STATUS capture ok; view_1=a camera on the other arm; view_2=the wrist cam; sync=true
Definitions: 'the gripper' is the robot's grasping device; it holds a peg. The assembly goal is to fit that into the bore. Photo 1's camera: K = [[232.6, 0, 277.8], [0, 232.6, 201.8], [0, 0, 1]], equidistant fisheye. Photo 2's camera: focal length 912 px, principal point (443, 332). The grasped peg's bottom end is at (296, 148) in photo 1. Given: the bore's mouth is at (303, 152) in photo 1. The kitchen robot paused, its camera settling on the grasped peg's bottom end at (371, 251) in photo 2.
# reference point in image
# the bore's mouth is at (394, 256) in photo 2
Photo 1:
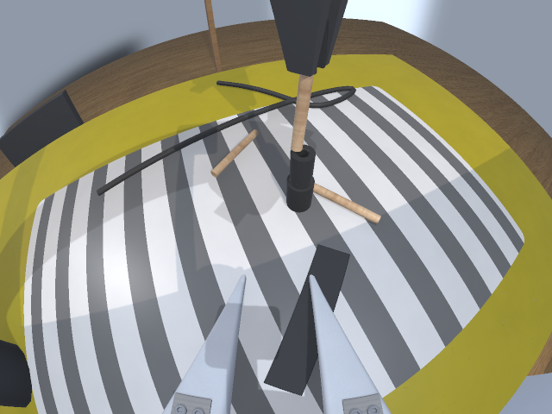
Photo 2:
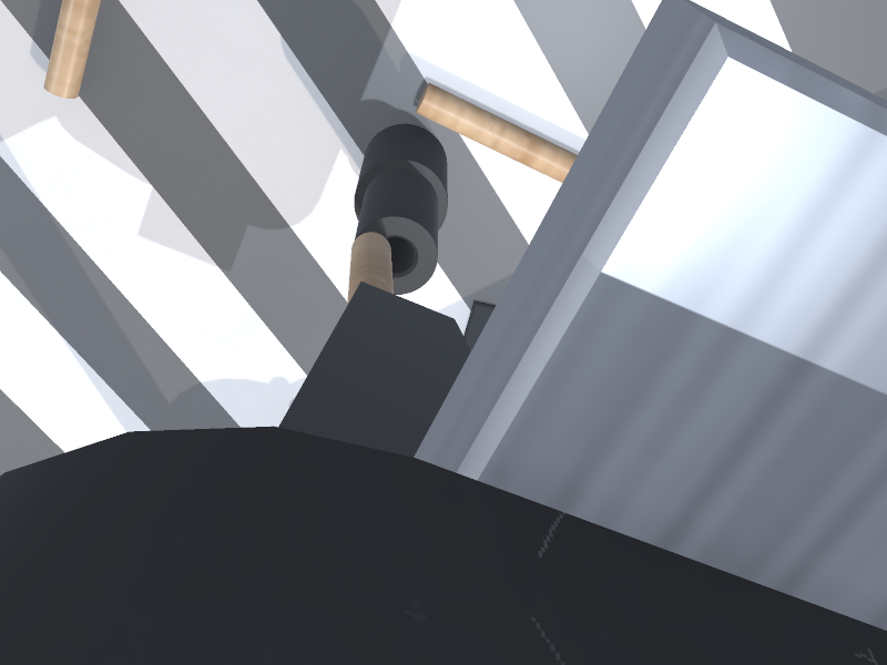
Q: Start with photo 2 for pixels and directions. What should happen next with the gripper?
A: Tilt the peg's rear end 3.0 deg left and 6.8 deg farther from the camera, pivoting on its tip. Move the peg 4.5 mm right and 1.1 mm farther from the camera. Then guide it straight in.
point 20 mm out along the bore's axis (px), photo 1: (304, 127)
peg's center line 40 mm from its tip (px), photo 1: (304, 89)
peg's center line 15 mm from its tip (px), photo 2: (371, 277)
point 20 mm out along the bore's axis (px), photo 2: (389, 305)
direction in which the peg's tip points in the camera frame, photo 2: [-0.07, -0.38, 0.92]
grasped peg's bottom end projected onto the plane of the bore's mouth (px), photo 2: (371, 247)
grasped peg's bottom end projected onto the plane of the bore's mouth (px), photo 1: (296, 150)
